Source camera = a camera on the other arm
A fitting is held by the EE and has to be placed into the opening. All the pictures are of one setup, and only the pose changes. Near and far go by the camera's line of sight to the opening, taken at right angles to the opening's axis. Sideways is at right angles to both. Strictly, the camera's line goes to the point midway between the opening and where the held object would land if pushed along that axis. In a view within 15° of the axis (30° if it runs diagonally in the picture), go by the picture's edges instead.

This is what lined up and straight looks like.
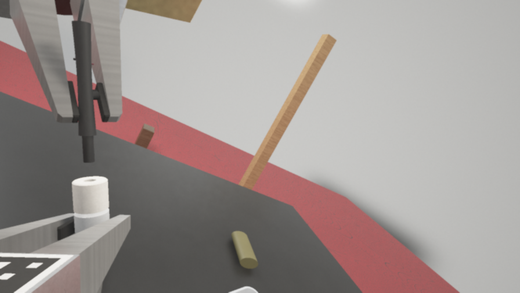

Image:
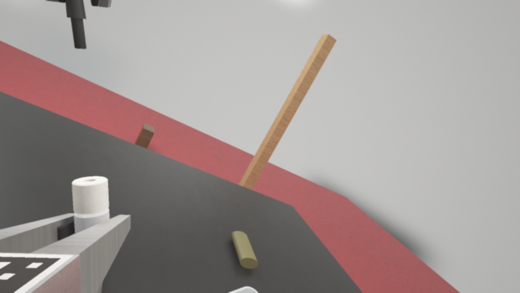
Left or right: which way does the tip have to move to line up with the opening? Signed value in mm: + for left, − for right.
-0.7

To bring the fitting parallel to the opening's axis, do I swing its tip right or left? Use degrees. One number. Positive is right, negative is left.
-4

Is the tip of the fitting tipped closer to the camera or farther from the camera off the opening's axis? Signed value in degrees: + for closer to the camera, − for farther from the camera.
-11
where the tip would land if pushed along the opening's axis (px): [87, 178]

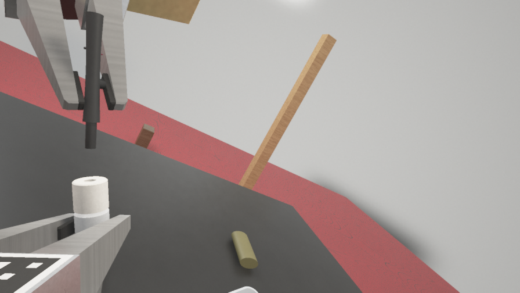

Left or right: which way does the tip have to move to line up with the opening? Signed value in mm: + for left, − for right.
0.7

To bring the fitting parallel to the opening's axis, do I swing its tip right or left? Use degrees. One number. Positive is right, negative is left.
4

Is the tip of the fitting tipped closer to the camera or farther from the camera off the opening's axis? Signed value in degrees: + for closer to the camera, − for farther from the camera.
1
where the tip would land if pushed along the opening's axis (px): [92, 177]

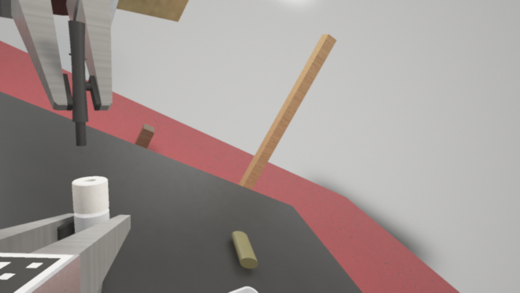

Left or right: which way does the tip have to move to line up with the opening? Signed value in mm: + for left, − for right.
-2.2

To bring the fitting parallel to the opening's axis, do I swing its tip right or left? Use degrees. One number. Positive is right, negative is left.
1

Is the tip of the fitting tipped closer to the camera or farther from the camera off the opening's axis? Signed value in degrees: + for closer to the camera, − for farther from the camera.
0
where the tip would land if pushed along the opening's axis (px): [82, 170]

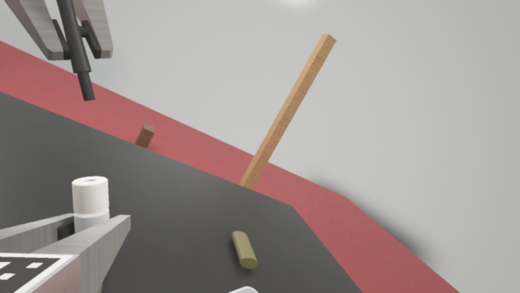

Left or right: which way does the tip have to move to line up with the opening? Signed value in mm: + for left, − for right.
1.2

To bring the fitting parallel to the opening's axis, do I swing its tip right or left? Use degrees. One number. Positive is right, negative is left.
-10
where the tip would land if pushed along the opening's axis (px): [94, 179]

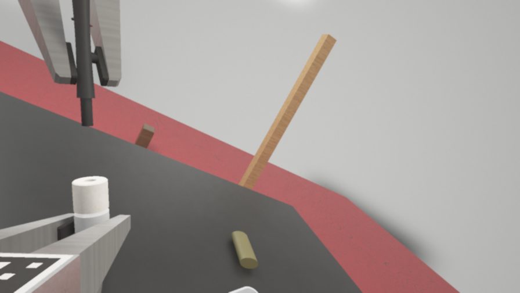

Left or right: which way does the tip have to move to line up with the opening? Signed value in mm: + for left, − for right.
0.1

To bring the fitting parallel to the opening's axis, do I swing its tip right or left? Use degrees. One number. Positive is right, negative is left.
0

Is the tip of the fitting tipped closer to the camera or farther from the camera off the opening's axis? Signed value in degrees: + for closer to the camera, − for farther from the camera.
0
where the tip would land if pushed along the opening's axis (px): [90, 180]

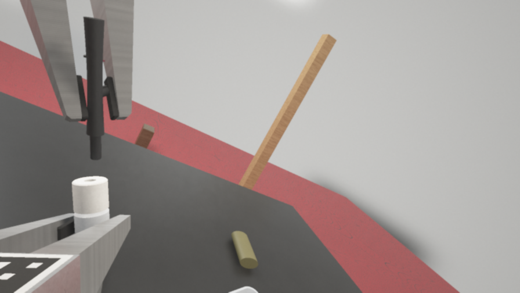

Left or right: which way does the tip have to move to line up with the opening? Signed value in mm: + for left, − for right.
2.2

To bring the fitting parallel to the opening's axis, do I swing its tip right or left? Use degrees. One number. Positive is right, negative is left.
2

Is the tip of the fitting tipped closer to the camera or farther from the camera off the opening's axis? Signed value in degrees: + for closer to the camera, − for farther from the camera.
-16
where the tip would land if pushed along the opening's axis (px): [96, 179]

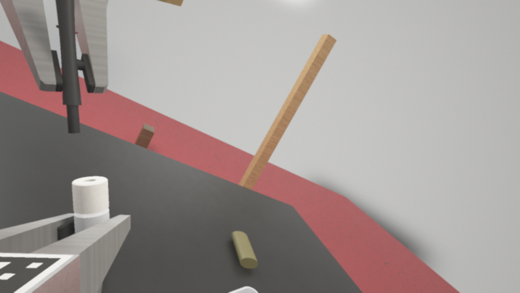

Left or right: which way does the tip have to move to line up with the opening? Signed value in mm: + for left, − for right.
-3.9

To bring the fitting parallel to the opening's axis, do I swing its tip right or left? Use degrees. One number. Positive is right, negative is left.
-1

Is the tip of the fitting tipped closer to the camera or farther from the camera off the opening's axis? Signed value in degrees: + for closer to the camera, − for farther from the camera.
2
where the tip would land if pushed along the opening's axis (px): [77, 180]
